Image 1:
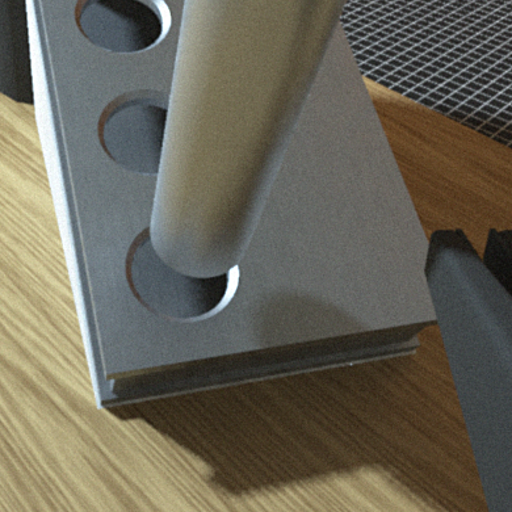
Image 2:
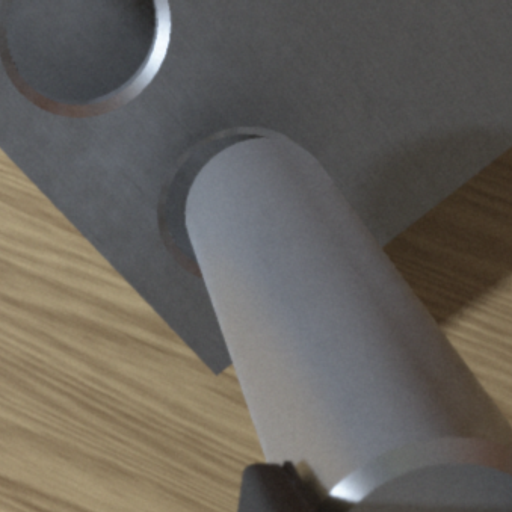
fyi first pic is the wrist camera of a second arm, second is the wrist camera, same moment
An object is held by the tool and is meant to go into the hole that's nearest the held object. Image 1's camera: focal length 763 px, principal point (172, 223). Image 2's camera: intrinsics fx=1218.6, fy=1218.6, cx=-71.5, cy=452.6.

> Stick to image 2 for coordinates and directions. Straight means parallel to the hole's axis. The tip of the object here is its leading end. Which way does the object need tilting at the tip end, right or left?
Left
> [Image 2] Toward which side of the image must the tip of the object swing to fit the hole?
Left
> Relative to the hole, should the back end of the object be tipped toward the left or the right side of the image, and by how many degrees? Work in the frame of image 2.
Toward the right side, 2.3 degrees
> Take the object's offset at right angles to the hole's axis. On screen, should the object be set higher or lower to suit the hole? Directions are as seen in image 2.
lower
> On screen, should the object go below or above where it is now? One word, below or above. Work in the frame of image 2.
below
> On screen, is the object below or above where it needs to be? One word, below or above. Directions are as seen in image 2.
above
